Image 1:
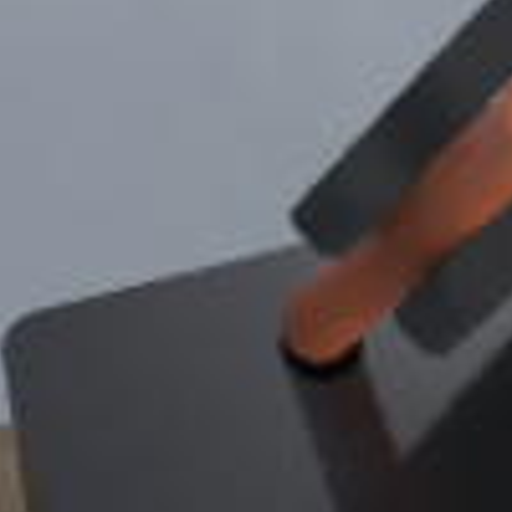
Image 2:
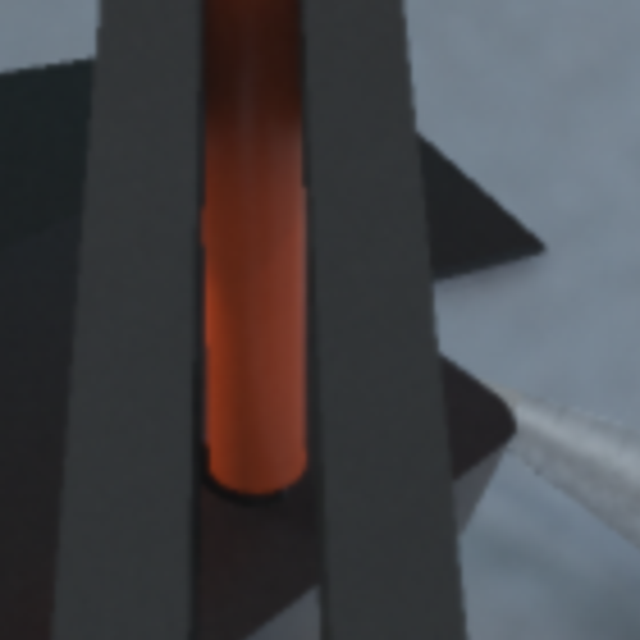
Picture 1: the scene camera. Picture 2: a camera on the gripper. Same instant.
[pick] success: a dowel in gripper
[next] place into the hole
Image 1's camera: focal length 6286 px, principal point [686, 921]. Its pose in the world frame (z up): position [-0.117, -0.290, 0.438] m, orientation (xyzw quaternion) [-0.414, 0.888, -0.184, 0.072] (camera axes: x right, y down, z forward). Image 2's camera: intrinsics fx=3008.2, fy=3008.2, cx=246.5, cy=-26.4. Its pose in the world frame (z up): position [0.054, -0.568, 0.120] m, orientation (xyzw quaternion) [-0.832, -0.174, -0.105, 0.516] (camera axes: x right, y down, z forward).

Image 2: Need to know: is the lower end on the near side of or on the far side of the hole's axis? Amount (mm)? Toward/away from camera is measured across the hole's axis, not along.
0.2 mm to the near side
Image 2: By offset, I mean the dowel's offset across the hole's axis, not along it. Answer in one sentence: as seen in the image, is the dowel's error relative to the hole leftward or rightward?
Its error is rightward.
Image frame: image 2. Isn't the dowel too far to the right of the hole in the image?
Yes
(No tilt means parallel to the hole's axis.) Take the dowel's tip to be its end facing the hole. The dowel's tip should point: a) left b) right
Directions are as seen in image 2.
a
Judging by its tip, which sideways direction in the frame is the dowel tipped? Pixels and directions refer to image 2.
Right
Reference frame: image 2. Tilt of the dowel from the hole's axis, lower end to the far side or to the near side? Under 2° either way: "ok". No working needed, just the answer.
Far side
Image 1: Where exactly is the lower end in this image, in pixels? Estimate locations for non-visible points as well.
[316, 326]
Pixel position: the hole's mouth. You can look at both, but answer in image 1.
[321, 343]
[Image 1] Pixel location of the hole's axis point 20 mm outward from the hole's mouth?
[313, 213]
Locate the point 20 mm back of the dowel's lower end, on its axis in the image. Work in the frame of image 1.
[390, 256]
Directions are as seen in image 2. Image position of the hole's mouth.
[237, 470]
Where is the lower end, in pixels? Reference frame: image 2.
[257, 465]
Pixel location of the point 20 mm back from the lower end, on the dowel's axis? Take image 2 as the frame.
[253, 181]
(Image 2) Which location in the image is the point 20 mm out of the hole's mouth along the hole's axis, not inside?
[363, 202]
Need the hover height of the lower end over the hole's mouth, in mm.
1.1
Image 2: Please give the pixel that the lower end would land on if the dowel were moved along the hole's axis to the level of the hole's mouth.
[250, 479]
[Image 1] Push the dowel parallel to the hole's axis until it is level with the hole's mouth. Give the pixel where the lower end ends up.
[316, 332]
